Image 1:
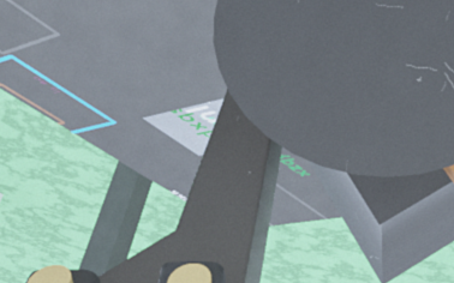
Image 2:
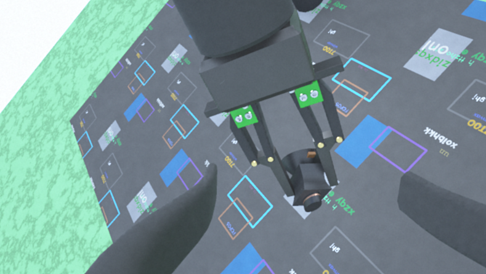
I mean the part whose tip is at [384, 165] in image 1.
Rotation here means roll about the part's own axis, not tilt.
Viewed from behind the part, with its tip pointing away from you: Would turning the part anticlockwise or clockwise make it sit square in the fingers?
Clockwise

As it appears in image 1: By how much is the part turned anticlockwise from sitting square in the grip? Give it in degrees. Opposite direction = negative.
31
